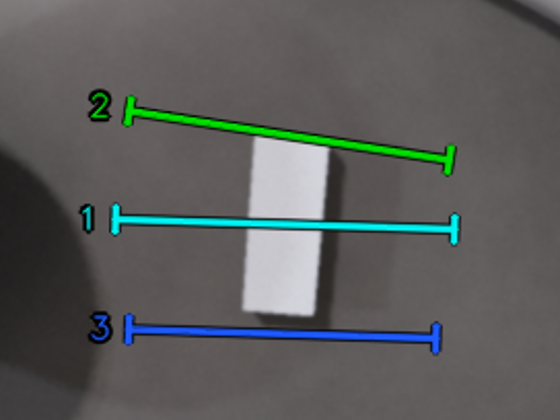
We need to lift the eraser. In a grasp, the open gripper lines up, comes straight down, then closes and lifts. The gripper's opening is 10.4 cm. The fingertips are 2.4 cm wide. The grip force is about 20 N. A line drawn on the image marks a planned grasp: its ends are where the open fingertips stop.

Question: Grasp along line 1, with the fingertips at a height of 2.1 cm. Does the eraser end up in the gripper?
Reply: No.
